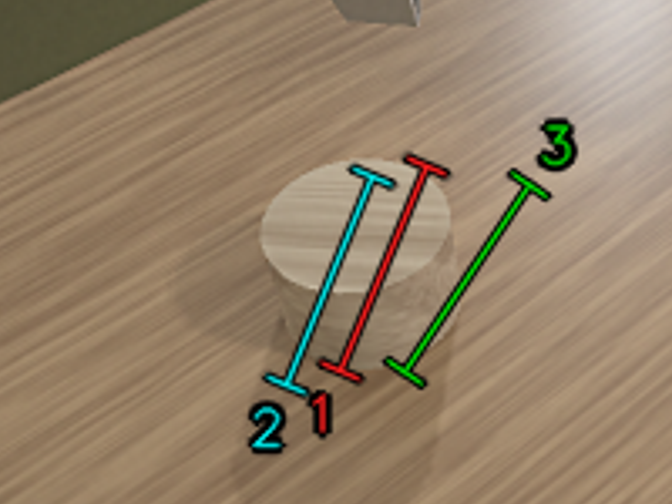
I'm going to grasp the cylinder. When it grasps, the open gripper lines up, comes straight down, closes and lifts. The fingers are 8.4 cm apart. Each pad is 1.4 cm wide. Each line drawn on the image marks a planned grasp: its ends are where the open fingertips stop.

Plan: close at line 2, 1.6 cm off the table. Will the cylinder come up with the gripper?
Yes.
